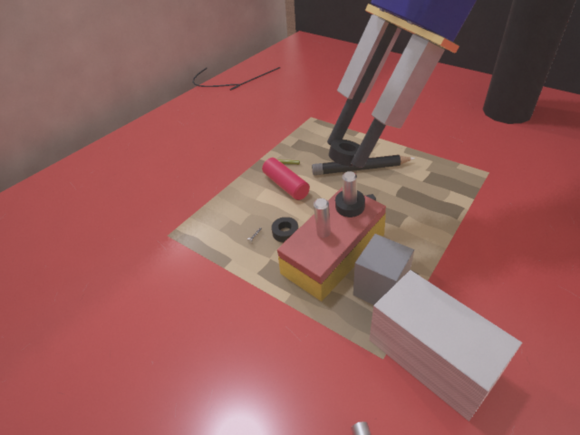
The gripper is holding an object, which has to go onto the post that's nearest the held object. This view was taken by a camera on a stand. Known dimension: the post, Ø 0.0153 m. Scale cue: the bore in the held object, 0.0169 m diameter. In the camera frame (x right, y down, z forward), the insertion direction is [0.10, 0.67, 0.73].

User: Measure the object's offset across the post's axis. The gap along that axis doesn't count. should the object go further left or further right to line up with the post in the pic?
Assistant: further right

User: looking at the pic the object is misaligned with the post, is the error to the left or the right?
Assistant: to the left

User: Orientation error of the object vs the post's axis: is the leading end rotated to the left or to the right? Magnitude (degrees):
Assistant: 15° left

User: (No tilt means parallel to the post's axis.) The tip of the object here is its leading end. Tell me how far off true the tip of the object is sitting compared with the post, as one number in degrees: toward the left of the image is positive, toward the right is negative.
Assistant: 15°

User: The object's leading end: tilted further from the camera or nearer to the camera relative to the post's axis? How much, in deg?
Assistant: 13° nearer

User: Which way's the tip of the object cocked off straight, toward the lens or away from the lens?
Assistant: Toward

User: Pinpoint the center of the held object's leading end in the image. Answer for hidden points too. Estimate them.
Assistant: (344, 157)

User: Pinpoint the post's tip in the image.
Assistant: (349, 175)

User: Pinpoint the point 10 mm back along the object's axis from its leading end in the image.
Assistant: (347, 148)

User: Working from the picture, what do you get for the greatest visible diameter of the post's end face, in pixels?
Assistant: 11

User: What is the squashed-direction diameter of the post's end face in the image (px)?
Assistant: 7

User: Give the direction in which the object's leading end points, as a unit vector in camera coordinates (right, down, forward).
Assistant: [-0.17, 0.80, 0.58]

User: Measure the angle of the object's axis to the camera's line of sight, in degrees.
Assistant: 64

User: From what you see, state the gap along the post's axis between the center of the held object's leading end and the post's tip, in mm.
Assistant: 26.6

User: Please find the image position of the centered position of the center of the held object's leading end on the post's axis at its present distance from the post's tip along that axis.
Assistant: (349, 155)

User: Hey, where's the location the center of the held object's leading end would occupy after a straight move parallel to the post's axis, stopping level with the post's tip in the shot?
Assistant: (345, 177)
